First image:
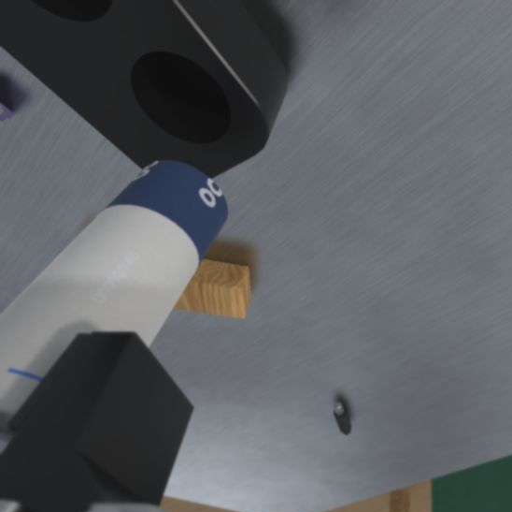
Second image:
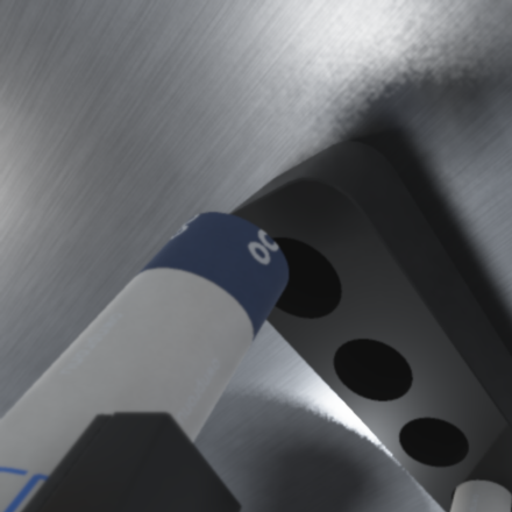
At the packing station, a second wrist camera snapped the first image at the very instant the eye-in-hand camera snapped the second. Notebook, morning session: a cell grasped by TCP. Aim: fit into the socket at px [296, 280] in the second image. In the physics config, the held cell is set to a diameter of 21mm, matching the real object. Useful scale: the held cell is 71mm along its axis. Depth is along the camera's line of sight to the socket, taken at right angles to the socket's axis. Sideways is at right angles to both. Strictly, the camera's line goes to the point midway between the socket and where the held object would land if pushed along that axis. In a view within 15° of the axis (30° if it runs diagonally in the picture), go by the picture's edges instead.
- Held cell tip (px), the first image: (185, 198)
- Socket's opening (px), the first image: (182, 101)
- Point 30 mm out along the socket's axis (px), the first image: (138, 166)
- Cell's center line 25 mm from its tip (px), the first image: (140, 257)
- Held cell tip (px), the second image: (237, 258)
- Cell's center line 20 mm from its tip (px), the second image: (194, 315)
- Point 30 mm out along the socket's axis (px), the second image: (241, 345)
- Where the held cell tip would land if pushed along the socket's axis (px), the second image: (276, 221)
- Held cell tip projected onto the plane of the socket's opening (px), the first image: (207, 156)

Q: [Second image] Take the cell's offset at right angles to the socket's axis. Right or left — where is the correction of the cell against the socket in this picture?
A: Right

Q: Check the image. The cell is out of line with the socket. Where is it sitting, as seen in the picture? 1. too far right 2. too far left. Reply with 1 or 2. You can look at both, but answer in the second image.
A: 2

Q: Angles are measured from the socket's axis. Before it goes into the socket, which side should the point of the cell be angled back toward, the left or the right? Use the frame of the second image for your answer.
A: It should be angled back toward the right.

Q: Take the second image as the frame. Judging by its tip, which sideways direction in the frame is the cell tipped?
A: Left

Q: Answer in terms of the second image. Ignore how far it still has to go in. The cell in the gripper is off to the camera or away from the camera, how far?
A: To the camera, 10.0 mm.

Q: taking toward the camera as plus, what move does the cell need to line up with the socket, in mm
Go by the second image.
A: -10.0 mm

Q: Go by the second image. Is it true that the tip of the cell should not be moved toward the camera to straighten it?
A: Yes

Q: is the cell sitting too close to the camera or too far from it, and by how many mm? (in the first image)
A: too far from the camera, 10.9 mm

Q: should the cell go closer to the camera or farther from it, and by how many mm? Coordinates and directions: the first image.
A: closer to the camera, 10.9 mm
